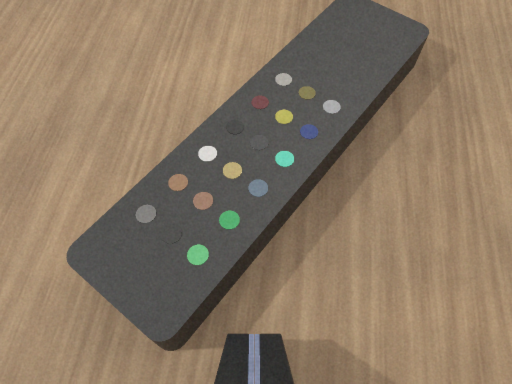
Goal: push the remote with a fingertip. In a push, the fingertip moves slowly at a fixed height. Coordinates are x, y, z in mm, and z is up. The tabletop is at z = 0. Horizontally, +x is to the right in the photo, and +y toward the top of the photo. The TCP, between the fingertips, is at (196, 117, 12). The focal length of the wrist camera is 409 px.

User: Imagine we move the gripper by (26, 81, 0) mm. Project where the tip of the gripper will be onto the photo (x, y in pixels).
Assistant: (319, 139)

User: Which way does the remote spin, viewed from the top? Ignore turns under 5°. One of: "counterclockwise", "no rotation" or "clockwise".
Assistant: no rotation

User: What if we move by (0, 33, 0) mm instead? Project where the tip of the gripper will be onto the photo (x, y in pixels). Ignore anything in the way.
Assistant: (254, 253)
